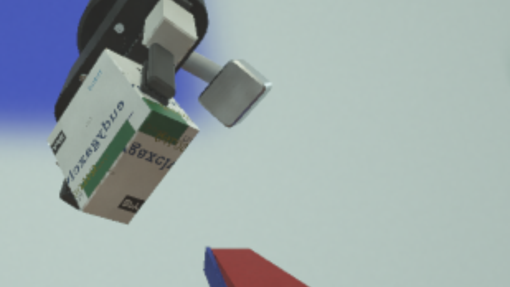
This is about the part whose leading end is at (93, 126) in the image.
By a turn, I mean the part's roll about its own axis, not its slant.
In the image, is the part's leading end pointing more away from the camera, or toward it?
Toward

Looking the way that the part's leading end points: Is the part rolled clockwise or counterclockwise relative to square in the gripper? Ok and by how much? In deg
Clockwise, 5°

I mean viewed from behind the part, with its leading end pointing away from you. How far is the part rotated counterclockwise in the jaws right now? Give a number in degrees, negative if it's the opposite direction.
-5

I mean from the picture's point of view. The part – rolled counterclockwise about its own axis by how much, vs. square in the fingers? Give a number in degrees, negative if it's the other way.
5

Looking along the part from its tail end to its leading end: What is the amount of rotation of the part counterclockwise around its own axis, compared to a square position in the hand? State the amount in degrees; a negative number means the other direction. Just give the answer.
-5
